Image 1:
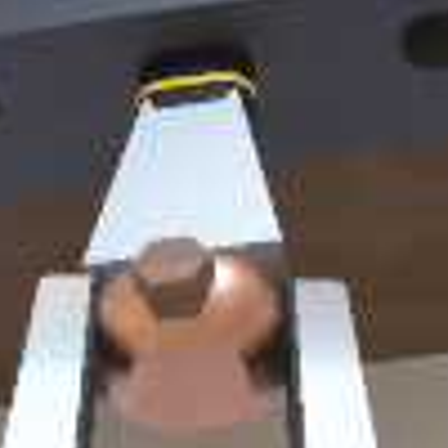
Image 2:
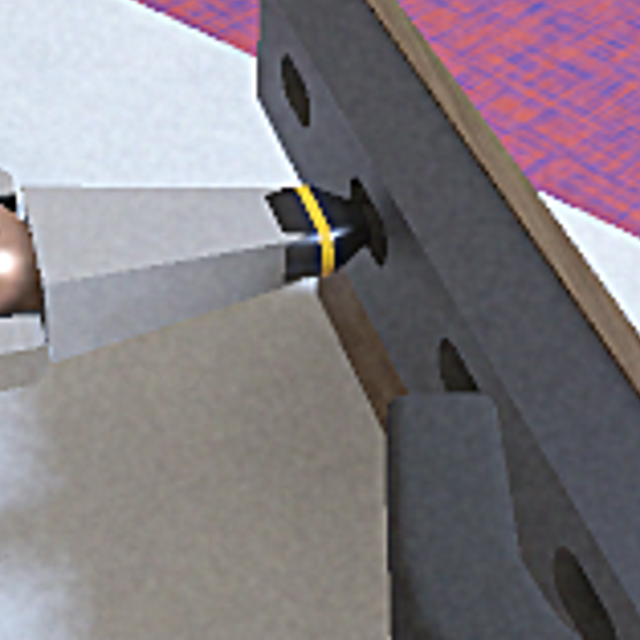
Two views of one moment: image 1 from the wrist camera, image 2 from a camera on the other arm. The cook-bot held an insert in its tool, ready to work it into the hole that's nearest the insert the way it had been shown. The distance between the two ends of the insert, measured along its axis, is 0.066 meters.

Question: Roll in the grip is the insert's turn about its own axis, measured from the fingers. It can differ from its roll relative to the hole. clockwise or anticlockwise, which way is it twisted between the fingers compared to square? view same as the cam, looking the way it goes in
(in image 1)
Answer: anticlockwise
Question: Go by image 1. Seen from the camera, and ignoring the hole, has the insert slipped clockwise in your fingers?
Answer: No
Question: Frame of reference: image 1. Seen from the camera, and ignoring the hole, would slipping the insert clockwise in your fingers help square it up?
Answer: Yes
